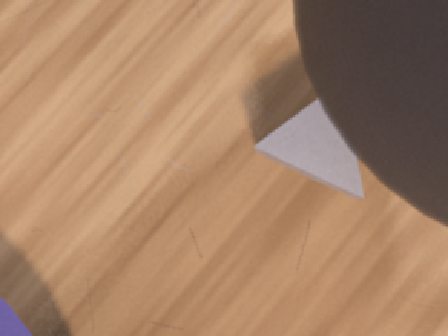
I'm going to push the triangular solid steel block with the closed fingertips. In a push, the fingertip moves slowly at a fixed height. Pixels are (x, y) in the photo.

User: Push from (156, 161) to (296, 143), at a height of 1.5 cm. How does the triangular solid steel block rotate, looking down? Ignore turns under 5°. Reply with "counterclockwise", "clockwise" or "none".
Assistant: none

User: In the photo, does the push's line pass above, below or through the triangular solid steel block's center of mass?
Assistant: Through it

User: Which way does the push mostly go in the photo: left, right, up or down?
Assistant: right
